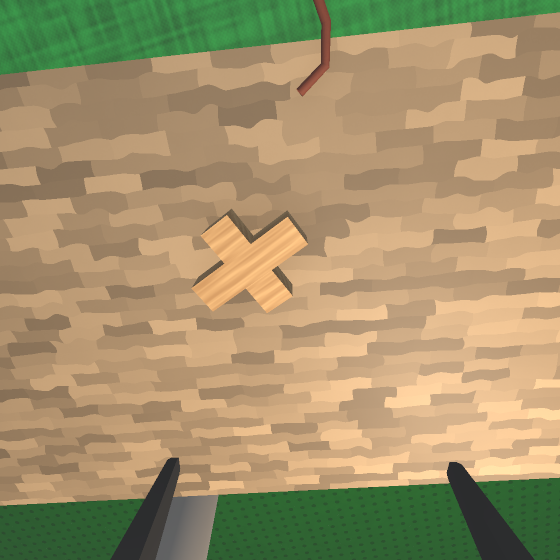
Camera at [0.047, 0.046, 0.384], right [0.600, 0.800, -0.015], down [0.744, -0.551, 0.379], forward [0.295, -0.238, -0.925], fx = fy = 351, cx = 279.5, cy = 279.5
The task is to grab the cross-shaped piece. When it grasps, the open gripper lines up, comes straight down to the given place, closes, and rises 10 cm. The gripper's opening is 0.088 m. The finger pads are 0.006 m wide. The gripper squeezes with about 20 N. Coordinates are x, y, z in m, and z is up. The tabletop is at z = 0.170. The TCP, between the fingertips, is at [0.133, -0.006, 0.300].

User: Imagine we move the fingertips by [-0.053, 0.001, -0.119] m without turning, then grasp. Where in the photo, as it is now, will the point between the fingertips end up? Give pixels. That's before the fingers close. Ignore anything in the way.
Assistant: [249, 239]

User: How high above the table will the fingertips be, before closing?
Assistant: 0.011 m

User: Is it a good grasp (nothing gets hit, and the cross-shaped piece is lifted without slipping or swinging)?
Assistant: Yes

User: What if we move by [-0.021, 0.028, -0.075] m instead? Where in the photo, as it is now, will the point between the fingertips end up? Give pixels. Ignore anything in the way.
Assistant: [324, 282]

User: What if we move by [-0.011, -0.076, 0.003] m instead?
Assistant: [123, 544]

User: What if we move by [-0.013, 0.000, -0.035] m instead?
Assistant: [289, 372]

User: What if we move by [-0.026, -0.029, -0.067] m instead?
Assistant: [226, 343]

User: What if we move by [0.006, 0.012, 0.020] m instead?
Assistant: [366, 522]

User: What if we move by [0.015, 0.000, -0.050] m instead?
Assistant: [323, 392]

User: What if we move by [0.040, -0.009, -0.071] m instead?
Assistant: [332, 402]
